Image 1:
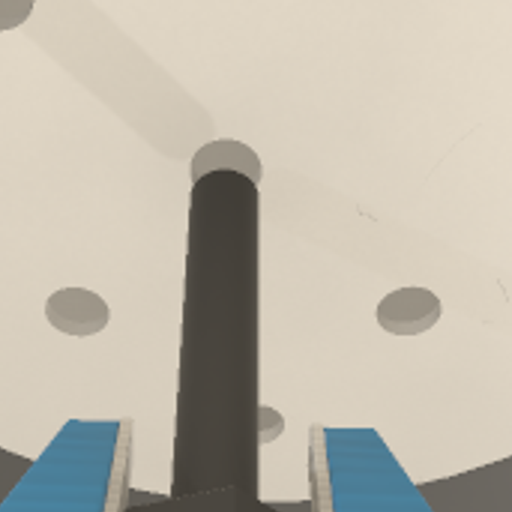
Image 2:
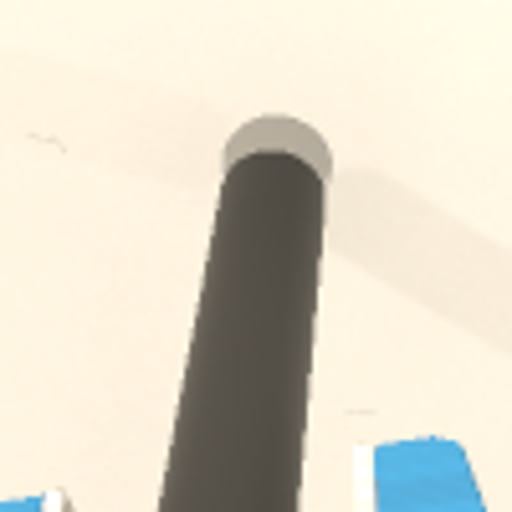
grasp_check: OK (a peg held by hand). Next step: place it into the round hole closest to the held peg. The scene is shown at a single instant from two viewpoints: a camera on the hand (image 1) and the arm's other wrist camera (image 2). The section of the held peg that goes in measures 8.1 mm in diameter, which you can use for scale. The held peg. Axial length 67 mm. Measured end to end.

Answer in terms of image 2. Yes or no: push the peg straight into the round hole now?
Yes. It's lined up and straight, so push it straight in.
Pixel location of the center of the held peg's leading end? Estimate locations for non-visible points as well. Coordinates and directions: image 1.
(224, 198)
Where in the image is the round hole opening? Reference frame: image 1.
(225, 171)
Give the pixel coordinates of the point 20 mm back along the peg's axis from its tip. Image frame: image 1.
(220, 312)
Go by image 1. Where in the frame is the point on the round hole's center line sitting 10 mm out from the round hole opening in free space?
(224, 222)
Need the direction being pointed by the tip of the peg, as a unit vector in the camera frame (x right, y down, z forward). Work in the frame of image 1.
[0.02, -0.77, 0.64]
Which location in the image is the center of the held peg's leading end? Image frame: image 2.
(272, 198)
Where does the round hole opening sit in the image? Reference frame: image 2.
(277, 165)
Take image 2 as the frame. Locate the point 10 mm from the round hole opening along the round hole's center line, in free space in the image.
(268, 227)
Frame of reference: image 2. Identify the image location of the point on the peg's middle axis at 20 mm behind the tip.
(252, 341)
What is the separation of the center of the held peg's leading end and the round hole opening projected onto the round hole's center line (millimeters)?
5.5
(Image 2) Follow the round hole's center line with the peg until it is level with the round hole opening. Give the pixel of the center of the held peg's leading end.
(277, 165)
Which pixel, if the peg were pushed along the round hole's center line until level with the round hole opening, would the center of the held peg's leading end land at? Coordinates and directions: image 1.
(225, 171)
